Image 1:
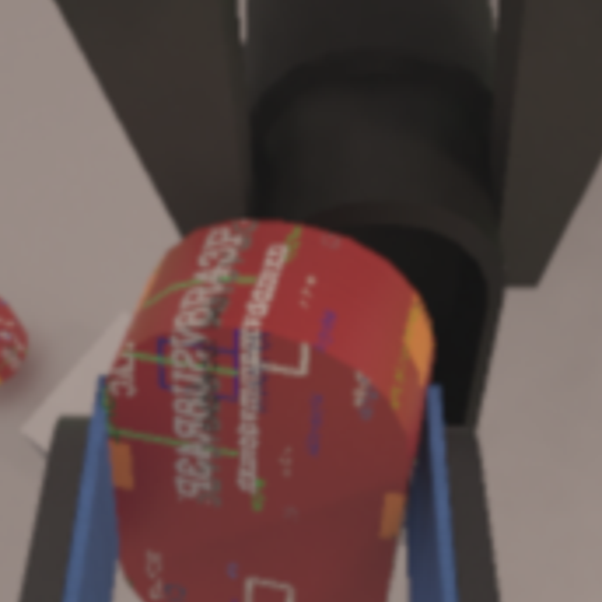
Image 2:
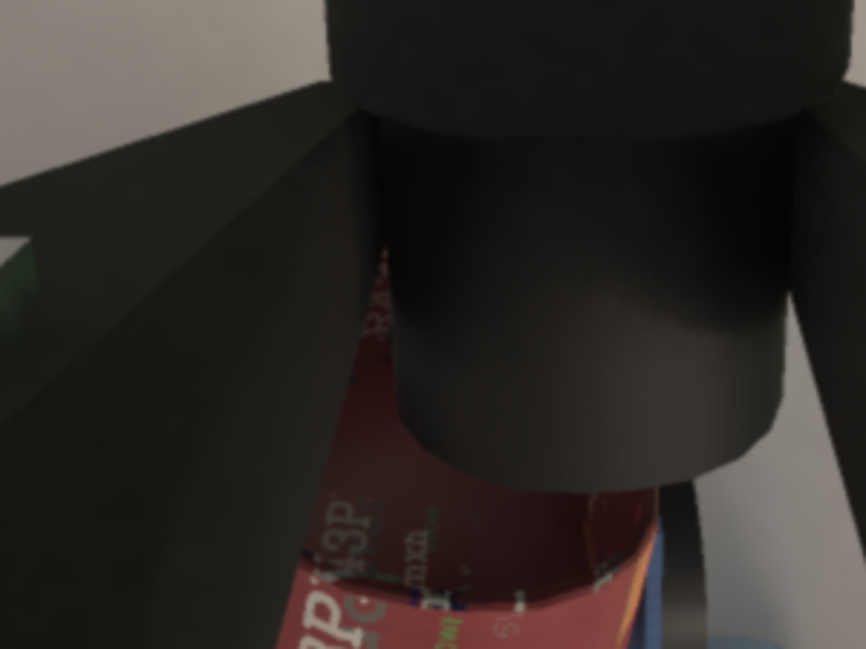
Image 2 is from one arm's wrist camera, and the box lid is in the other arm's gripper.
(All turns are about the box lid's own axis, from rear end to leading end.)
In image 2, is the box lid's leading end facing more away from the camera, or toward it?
toward
